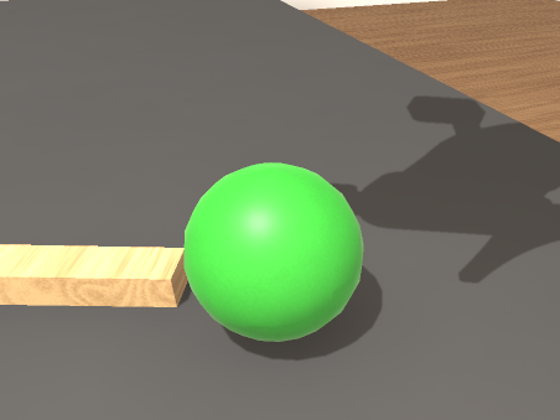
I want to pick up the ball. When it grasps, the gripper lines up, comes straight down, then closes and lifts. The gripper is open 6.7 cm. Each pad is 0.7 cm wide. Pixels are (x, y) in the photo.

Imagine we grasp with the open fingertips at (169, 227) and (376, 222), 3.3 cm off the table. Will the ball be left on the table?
No
